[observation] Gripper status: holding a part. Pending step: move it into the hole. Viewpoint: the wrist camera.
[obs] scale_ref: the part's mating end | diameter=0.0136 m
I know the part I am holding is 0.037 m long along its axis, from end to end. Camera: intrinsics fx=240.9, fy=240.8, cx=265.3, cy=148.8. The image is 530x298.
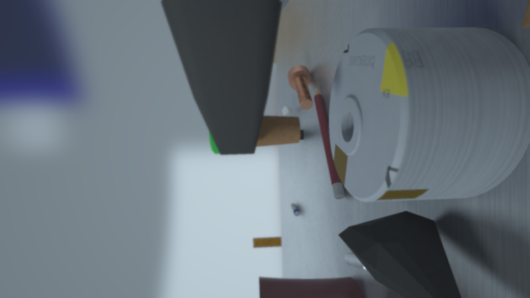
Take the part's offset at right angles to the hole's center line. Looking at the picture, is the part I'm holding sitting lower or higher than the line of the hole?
lower

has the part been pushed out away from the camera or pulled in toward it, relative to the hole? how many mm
pushed out away from the camera, 3.4 mm
